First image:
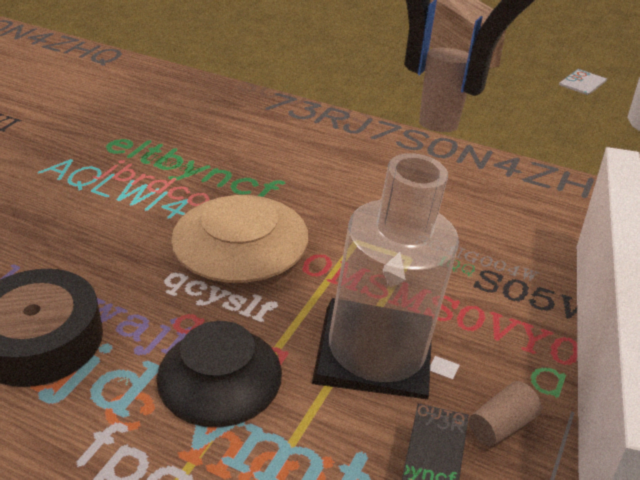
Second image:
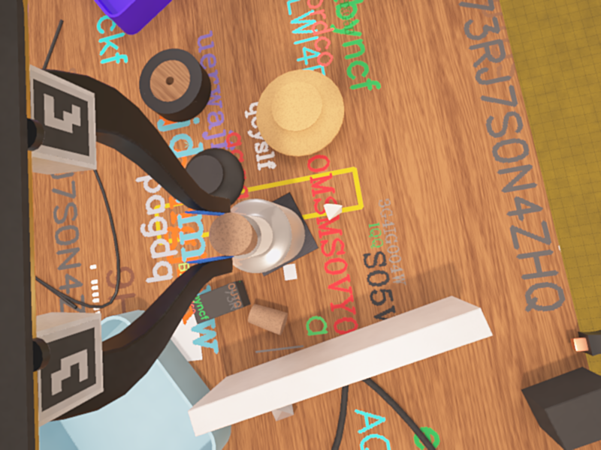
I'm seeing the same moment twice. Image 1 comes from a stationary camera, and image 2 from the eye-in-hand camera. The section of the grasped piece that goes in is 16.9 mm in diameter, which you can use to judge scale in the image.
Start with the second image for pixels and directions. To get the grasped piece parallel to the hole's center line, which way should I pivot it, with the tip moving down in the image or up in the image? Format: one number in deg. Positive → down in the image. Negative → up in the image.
-5
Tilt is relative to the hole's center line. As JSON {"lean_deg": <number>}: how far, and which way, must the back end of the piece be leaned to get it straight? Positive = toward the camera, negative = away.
{"lean_deg": -7}
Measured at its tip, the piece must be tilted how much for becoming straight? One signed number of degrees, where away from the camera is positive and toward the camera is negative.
-7°
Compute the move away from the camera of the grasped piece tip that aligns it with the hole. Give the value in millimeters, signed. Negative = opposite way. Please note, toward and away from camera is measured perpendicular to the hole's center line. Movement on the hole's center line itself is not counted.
+7.0
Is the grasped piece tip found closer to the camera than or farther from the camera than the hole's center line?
closer
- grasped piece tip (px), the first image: (438, 124)
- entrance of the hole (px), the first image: (418, 170)
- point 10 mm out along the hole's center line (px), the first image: (423, 149)
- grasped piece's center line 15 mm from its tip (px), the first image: (445, 87)
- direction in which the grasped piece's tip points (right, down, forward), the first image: [-0.10, 0.86, 0.50]
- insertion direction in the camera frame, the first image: [-0.11, 0.77, 0.62]
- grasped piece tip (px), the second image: (242, 239)
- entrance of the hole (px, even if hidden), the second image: (239, 236)
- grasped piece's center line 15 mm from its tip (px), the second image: (236, 236)
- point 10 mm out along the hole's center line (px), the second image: (234, 237)
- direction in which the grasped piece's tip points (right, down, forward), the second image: [0.01, 0.12, 0.99]
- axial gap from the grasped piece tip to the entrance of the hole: 18.7 mm
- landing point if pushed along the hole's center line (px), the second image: (252, 238)
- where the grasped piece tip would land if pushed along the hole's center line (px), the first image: (428, 164)
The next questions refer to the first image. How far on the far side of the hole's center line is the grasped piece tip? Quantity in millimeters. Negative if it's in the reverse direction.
+6.2
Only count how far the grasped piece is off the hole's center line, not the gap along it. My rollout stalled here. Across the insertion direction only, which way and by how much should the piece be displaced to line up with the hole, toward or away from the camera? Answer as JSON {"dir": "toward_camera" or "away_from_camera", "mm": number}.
{"dir": "toward_camera", "mm": 6.2}
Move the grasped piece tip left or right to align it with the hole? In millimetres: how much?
3.6 mm left
